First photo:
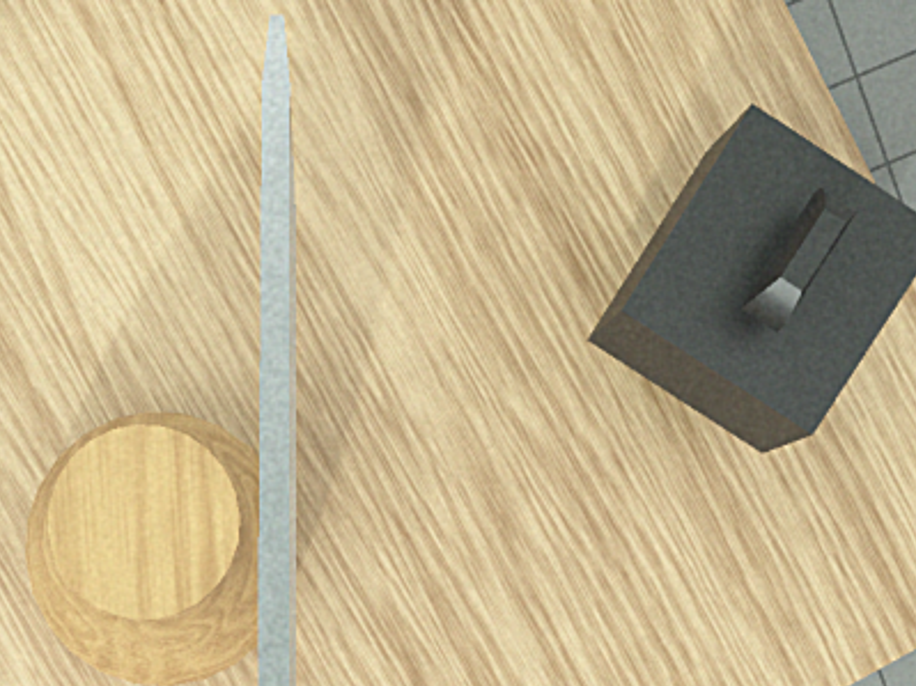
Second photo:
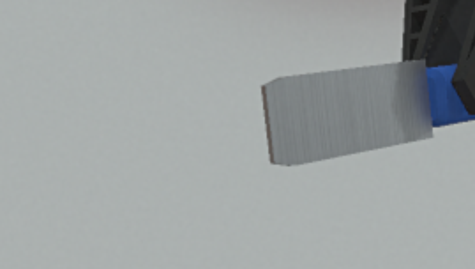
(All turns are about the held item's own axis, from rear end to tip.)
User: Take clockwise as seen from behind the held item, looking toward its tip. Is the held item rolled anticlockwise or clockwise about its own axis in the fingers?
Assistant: Anticlockwise

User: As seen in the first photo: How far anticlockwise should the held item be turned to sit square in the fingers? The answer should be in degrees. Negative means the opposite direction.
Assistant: -4

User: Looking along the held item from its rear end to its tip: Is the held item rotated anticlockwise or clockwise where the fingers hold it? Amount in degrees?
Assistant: 4° anticlockwise
